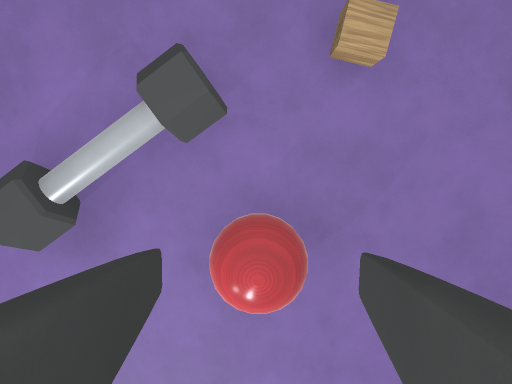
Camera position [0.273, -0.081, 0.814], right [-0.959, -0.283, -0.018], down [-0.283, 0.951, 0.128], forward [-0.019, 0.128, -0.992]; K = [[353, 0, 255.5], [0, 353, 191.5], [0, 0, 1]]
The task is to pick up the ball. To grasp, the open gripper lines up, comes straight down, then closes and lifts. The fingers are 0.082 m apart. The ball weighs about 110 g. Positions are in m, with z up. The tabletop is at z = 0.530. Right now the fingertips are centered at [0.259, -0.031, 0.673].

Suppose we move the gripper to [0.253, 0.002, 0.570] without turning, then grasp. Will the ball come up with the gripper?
Yes

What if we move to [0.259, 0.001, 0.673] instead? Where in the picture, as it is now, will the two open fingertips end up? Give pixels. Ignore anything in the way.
[143, 339] and [335, 343]

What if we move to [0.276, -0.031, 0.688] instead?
[108, 270] and [327, 275]
